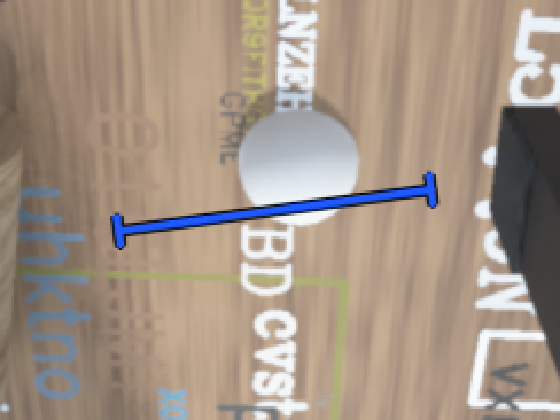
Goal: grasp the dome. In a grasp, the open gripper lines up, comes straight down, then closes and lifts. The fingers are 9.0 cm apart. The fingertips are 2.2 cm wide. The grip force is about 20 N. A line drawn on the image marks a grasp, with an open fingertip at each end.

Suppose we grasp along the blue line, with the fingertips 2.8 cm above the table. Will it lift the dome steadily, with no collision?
No.
